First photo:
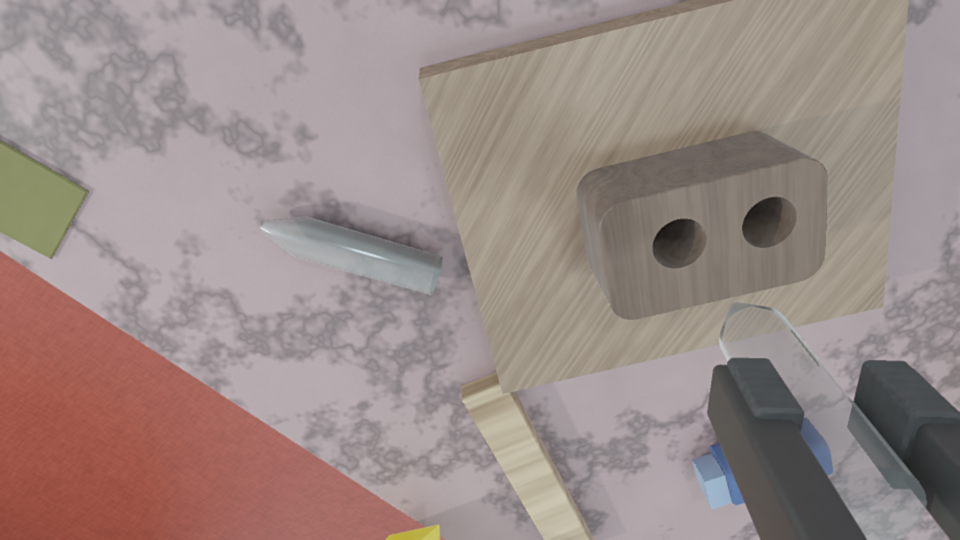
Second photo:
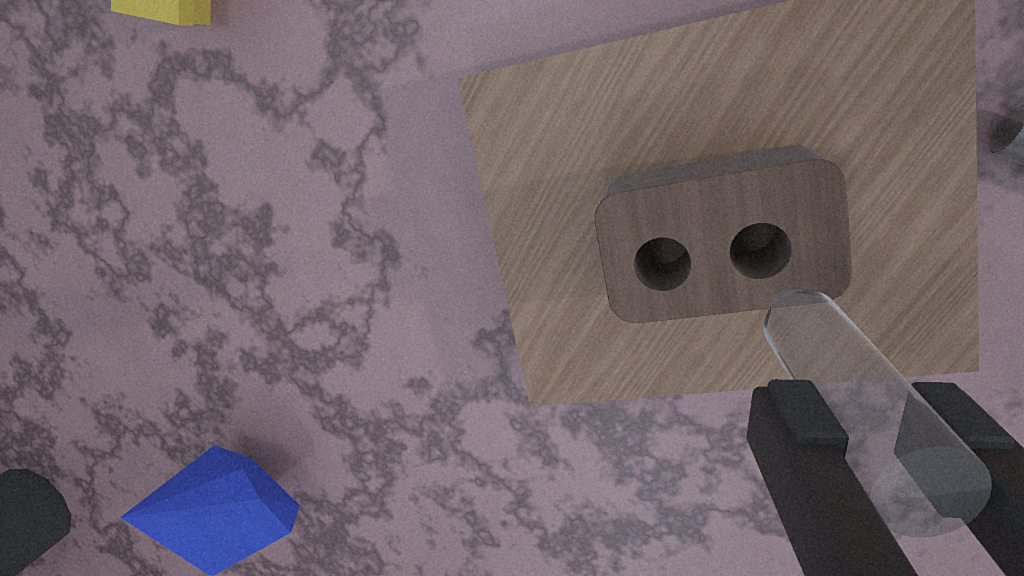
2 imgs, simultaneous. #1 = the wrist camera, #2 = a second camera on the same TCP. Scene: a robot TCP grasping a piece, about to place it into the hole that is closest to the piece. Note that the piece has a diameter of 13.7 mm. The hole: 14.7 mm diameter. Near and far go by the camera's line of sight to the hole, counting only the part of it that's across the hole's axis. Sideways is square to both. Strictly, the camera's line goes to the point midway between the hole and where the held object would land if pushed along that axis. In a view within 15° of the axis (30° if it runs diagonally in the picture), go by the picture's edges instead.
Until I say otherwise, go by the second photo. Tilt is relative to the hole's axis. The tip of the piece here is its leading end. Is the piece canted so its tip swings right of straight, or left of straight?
Left
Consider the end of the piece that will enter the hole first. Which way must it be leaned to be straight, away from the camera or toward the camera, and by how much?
Away from the camera, 8°
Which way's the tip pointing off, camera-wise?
Toward the camera.
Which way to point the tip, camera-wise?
Away from the camera.
